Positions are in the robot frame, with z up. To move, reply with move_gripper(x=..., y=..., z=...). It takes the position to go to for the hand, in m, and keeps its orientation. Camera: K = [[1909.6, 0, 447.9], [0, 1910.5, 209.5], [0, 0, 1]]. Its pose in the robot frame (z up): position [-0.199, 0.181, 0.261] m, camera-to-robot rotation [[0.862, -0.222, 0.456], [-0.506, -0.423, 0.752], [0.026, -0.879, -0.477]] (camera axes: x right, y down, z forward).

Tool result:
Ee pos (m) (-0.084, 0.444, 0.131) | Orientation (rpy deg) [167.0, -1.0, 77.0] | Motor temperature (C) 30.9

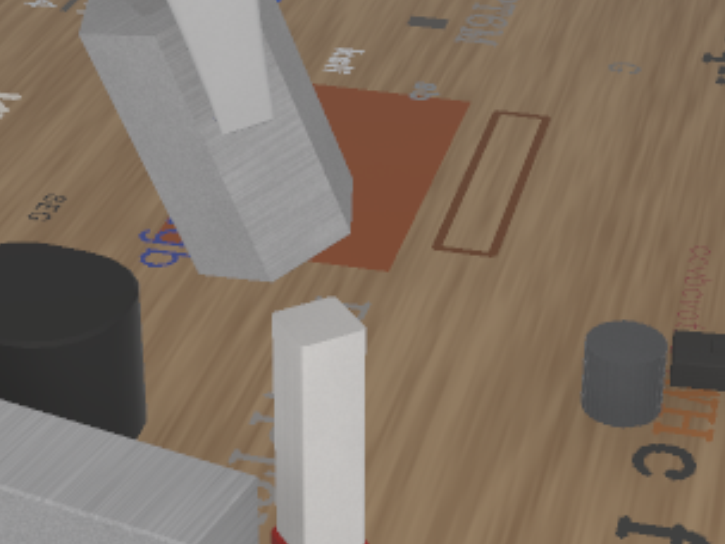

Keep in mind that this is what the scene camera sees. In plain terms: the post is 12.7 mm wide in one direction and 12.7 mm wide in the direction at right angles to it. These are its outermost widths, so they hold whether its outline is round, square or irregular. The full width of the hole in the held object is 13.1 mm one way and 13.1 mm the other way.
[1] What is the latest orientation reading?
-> [167.0, -1.0, 77.0]

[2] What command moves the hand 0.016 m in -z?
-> move_gripper(x=-0.084, y=0.444, z=0.115)
